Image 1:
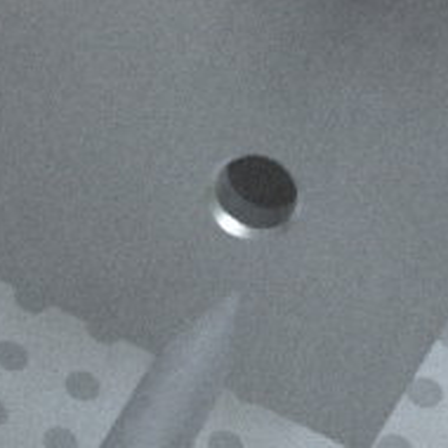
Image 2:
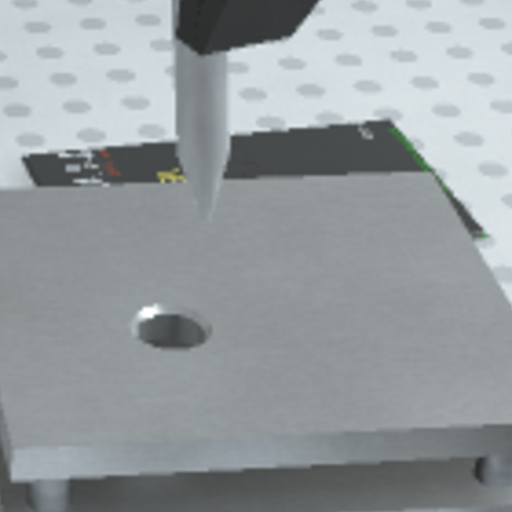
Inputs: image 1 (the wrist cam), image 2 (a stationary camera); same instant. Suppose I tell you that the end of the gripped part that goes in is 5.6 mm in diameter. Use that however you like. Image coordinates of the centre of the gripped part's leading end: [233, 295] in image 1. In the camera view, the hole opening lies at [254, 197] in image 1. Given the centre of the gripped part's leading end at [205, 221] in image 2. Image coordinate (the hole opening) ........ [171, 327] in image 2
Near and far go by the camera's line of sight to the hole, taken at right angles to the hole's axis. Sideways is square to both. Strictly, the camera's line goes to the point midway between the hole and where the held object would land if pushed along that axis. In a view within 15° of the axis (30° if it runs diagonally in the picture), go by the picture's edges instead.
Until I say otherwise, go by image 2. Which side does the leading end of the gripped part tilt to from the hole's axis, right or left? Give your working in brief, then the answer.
Leading end at [205, 221]
10 mm back along its center line: [203, 138]
If it were straight, that would be at [216, 139]
The difference has a component of 13.0 px left
At about 9.38 px/mm, that's 13.0 / 9.38 = 1.4 mm
Its back end leans asin(1.4 / 10) = 8° that way, so its leading end points right
=> Right
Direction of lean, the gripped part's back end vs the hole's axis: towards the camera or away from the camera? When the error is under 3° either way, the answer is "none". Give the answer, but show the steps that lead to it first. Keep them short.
Leading end at [205, 221]
10 mm back along its center line: [203, 138]
If it were straight, that would be at [216, 139]
The difference has a component of 0.7 px away from the camera
At about 4.42 px/mm, that's 0.7 / 4.42 = 0.2 mm
Its back end leans asin(0.2 / 10) = 1° that way, so its leading end points towards the camera
=> none
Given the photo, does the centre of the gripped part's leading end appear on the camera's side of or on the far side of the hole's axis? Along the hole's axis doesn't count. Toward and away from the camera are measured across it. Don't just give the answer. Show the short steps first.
Image 2: leading end at [205, 221], hole at [171, 327]
Image 1: leading end at [233, 295], hole at [254, 197]
Let g be the gap along the axis, d the offset away from image 2's camera, and s the offset to the right in image 2
s ≈ 2.4 mm
In image 2 it looks 11.8 mm out along the axis: 0.84 g + 0.54 d = 11.8
In image 1 it looks 2.2 mm across the axis (right is positive): -0.96 d + 0.27 s = 2.2
Solving: g = 15.1 mm, d = -1.6 mm
=> Camera's side
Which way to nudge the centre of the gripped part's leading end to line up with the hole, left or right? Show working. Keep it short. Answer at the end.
Leading end at [205, 221], hole at [171, 327]
Gap along the axis ≈ 15.1 mm
Pushed straight in, it lands at [191, 336]
Its miss has a component of 21.0 px right
Scale that way ≈ 8.7 px/mm
Offset = 21.0 / 8.7 = 2.4 mm
=> Left
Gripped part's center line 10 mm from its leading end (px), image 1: [178, 392]
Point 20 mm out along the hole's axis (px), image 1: [178, 341]
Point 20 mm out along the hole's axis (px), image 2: [189, 172]
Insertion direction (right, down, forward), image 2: [-0.01, 0.75, 0.66]
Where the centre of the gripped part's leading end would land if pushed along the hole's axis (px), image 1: [283, 192]
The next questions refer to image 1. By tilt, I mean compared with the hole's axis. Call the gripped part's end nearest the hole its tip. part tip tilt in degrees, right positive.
3
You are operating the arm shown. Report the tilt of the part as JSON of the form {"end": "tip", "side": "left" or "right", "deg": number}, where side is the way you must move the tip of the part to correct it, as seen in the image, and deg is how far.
{"end": "tip", "side": "left", "deg": 3}
